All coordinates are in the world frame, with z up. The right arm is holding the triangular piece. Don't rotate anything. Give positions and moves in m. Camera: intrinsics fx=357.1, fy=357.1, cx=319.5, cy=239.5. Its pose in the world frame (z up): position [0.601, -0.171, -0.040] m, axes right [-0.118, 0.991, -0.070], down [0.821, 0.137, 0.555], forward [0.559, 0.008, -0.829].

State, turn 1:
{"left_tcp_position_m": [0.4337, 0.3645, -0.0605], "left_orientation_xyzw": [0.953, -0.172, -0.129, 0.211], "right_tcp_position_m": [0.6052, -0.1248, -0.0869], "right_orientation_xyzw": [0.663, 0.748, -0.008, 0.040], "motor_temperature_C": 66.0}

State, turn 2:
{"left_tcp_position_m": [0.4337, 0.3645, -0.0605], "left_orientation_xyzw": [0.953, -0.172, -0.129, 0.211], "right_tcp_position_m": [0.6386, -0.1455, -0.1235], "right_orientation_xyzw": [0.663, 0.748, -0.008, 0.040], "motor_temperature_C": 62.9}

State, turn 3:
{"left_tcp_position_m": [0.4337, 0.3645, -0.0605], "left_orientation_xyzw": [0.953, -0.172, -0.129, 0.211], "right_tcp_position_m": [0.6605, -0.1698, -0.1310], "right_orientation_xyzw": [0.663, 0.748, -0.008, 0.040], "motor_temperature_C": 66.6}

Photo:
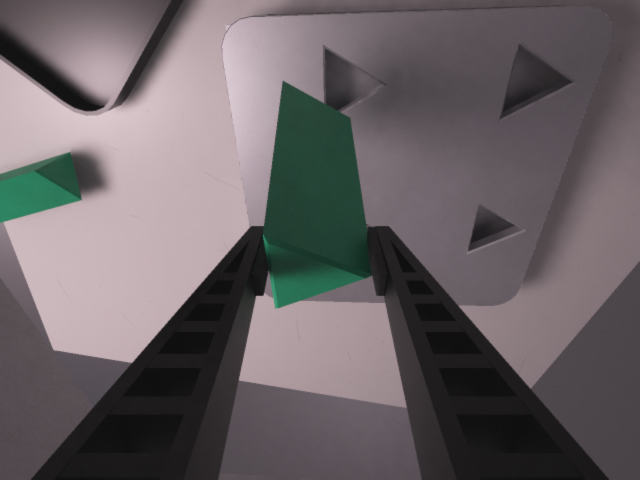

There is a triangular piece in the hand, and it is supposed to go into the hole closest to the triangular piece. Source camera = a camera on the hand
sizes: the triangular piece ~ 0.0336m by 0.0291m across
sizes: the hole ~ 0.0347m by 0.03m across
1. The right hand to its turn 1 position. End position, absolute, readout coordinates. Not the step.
[0.6052, -0.1248, -0.0869]
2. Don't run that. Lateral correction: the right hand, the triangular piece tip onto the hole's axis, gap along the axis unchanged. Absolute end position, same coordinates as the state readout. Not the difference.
[0.6514, -0.1543, -0.1310]
